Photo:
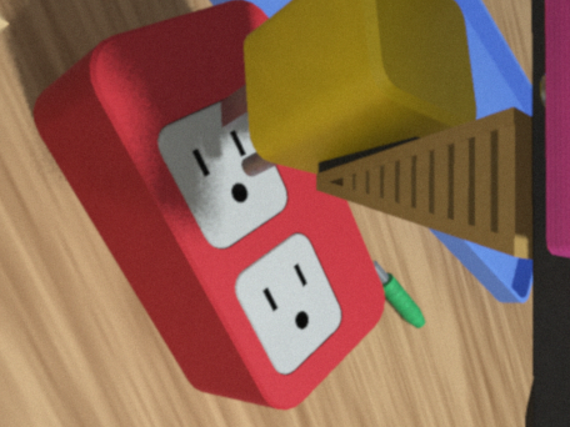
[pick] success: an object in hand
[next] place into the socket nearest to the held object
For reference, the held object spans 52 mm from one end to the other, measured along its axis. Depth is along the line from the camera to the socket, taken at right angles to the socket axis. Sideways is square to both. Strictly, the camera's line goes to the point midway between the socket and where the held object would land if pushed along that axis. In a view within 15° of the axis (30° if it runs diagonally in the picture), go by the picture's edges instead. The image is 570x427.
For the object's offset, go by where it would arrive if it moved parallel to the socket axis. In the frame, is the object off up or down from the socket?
up
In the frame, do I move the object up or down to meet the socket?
down
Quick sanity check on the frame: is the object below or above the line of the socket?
Above
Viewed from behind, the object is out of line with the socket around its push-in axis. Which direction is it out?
Clockwise
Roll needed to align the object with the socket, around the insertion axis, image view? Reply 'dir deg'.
ccw 34
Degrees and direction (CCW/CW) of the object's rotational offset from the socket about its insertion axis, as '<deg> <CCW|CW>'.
34 CW
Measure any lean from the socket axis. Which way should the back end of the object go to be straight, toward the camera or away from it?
Toward the camera, by 4°.
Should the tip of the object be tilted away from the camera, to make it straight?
Yes
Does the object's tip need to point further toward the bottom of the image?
No
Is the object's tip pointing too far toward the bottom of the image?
Yes
